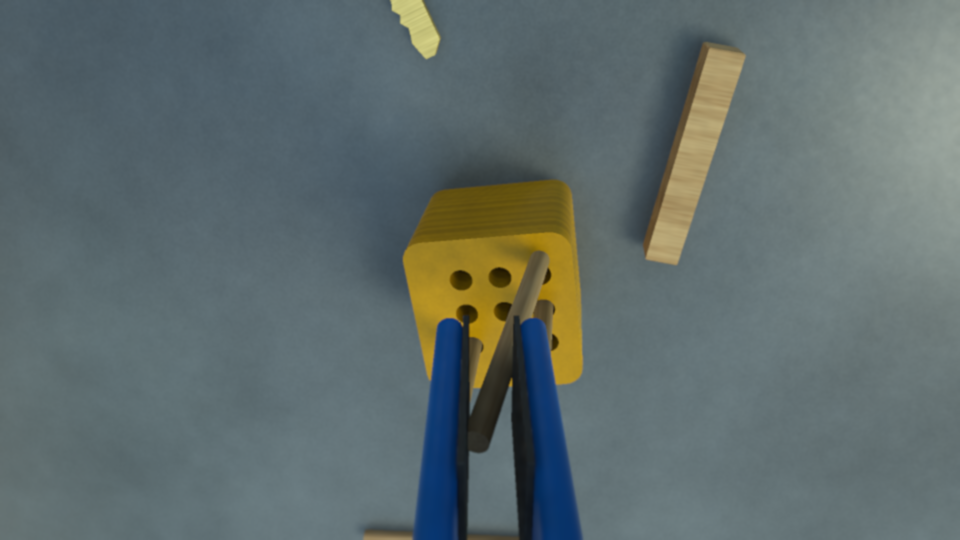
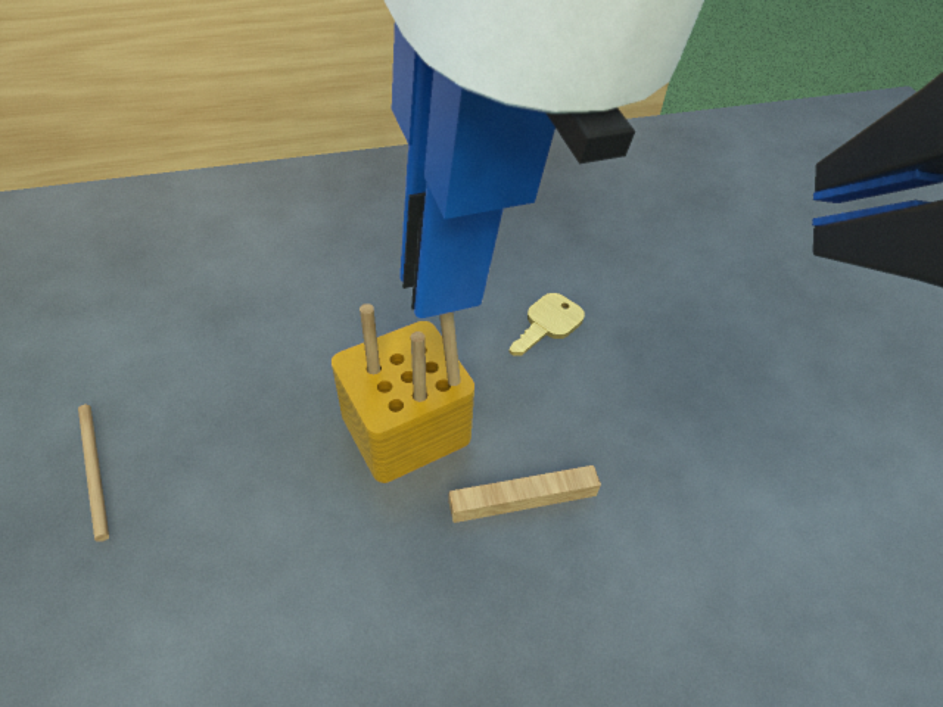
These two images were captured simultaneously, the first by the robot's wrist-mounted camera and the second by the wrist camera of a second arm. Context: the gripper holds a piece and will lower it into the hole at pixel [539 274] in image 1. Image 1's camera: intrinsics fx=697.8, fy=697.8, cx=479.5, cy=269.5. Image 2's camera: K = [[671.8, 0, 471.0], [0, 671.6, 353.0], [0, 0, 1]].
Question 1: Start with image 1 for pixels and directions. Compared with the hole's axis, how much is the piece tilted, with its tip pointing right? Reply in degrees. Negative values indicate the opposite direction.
7
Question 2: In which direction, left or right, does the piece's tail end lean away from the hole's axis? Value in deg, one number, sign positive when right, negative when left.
-7
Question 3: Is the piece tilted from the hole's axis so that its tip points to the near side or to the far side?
near side
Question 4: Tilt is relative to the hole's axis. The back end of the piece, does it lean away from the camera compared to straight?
Yes
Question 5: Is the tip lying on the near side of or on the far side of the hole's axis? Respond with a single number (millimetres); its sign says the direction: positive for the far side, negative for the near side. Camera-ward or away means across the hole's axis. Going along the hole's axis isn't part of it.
-4.2
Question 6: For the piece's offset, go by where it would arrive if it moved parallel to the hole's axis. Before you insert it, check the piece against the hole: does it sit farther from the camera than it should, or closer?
Closer
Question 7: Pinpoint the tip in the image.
(539, 259)
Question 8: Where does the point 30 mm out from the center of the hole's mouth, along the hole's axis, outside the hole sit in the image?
(532, 346)
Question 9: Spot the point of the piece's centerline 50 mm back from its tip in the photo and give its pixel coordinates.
(489, 402)
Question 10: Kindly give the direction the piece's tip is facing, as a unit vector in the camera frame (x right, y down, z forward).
[0.24, -0.50, 0.83]
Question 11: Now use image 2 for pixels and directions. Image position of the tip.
(454, 381)
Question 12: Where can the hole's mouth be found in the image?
(443, 385)
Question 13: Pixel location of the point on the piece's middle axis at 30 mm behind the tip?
(447, 319)
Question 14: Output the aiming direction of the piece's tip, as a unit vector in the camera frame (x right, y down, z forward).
[0.06, 0.71, 0.70]
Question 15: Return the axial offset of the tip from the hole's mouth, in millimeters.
0.5 mm
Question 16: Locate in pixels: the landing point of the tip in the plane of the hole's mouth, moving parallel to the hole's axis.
(454, 382)
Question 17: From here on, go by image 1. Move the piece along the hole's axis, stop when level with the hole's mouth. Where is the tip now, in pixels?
(539, 258)
